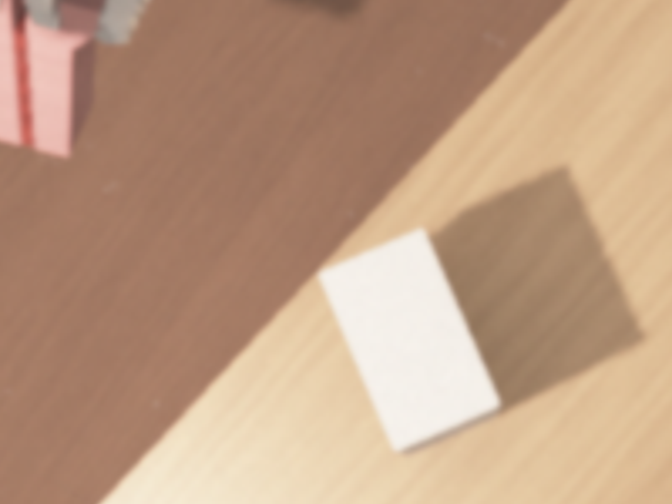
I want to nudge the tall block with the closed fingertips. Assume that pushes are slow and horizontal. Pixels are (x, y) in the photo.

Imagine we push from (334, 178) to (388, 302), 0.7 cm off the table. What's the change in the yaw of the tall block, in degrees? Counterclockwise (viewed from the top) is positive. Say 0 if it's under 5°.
0
